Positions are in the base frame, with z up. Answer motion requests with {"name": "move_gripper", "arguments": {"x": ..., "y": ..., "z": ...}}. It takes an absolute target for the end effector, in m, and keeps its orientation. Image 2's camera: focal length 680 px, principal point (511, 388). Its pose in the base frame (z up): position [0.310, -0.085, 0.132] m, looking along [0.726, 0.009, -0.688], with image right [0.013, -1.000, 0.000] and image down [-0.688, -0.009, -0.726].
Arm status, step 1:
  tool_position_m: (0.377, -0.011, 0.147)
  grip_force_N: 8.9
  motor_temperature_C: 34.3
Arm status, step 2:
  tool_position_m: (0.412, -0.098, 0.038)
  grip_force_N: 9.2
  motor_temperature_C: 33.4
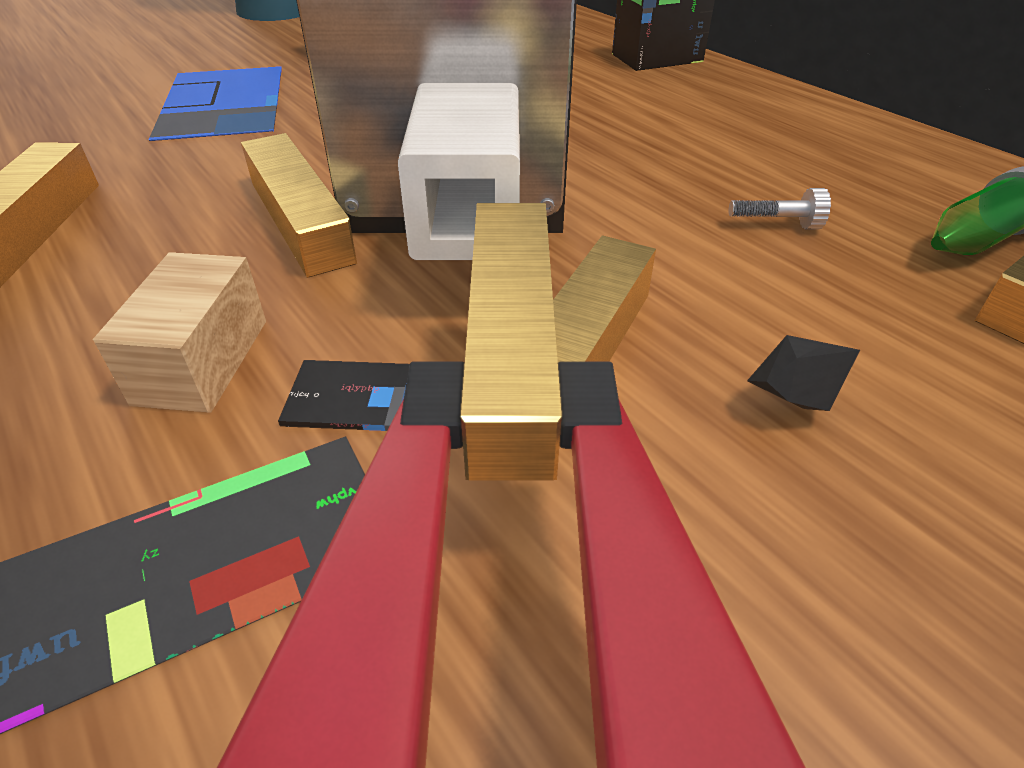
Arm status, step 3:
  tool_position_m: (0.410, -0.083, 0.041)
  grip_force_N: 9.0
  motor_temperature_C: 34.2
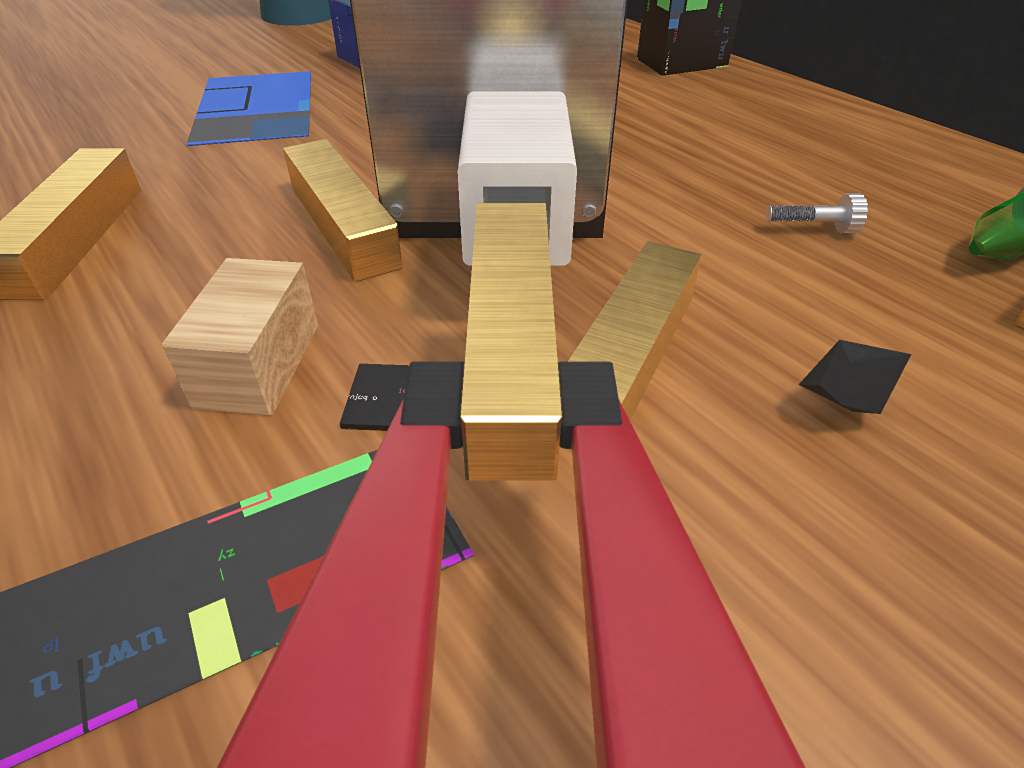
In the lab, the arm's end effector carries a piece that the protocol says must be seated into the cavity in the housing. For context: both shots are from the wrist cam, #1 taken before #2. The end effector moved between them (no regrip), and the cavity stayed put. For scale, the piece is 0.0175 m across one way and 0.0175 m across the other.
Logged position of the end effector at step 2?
(0.412, -0.098, 0.038)

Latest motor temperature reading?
34.2 C
